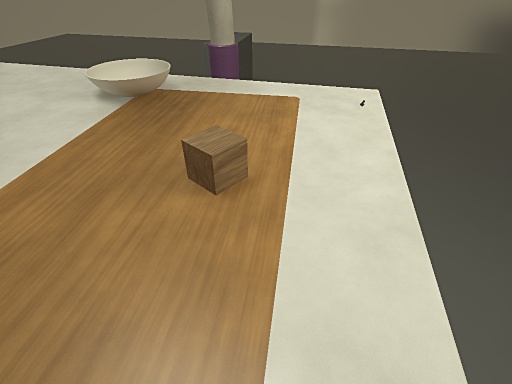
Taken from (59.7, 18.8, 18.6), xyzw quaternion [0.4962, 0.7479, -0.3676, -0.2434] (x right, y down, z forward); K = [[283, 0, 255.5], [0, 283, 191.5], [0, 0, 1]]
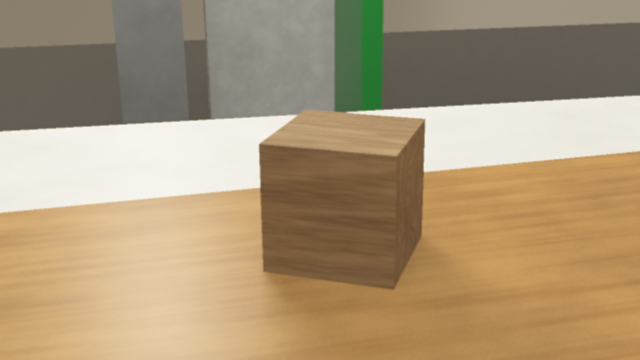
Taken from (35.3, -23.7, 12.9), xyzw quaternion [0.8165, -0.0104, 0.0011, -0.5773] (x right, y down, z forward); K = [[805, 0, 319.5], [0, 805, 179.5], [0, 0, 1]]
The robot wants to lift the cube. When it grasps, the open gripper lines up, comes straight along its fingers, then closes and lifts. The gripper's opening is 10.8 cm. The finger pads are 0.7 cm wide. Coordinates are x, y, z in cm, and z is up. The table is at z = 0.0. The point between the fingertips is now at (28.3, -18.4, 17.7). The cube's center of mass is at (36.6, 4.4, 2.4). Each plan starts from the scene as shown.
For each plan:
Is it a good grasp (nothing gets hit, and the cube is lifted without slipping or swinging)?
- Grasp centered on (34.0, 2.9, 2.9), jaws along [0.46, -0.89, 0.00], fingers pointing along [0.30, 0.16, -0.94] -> No
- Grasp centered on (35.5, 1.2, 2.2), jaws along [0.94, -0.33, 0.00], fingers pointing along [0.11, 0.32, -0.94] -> No
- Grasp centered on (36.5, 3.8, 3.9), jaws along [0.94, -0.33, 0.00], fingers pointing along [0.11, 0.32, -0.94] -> Yes
